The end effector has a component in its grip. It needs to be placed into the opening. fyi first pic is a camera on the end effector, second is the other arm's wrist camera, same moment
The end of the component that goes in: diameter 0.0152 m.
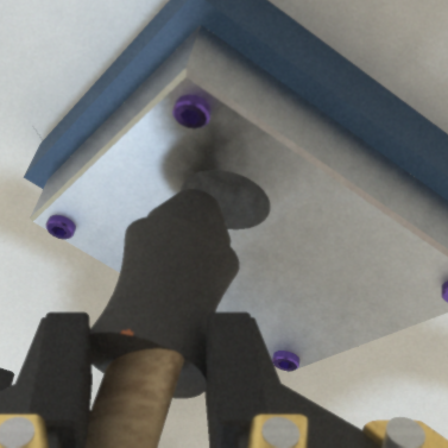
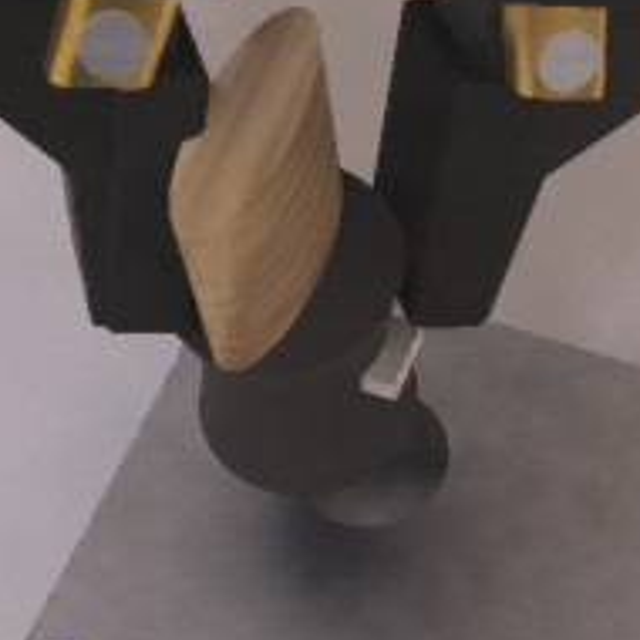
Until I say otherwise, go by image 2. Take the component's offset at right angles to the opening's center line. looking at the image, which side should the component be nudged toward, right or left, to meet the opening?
right
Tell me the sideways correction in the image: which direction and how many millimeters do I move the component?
Right, 5 mm
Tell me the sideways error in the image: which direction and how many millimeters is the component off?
Left, 5 mm
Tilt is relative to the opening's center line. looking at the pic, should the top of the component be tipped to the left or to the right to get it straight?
right
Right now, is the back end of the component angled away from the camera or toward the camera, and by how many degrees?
Toward the camera, 3.3 degrees
